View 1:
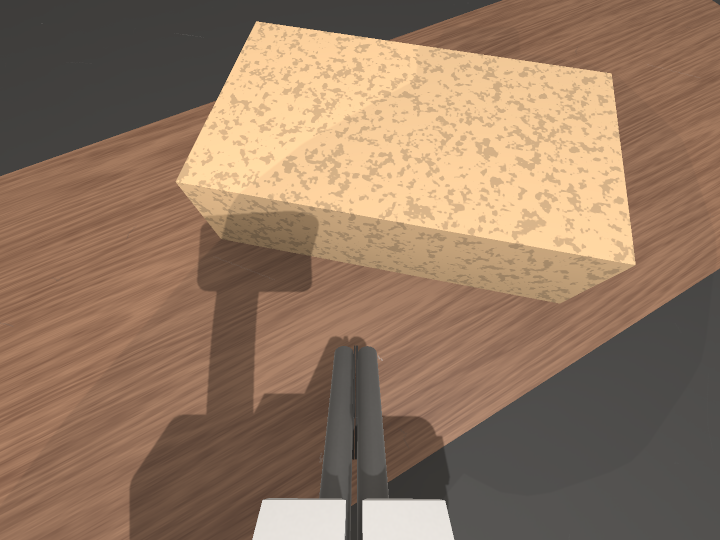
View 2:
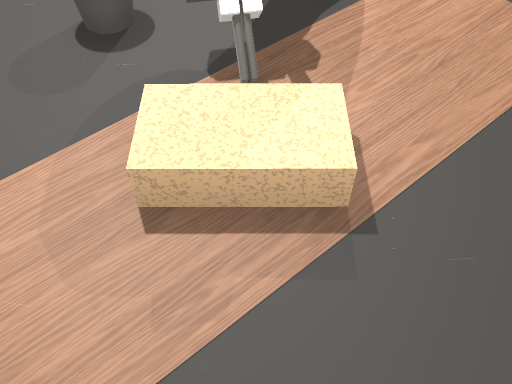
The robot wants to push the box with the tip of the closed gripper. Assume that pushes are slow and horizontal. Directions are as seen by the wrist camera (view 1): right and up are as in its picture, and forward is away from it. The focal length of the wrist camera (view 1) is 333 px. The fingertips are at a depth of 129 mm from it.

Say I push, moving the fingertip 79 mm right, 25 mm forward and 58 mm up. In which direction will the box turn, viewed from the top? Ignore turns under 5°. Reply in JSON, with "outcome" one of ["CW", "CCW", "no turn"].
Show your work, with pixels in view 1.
The push goes from [355, 363] to [527, 223].
In view 1, it goes mostly right.
The center of mass is at [405, 160]. Projected to the push's height, it's at [402, 175].
The push's line passes below the center of mass.
Pushing right, below the center of mass, turns it counterclockwise.
Answer: {"outcome": "CCW"}

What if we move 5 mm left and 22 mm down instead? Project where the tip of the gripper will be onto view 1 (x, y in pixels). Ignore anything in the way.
[343, 419]
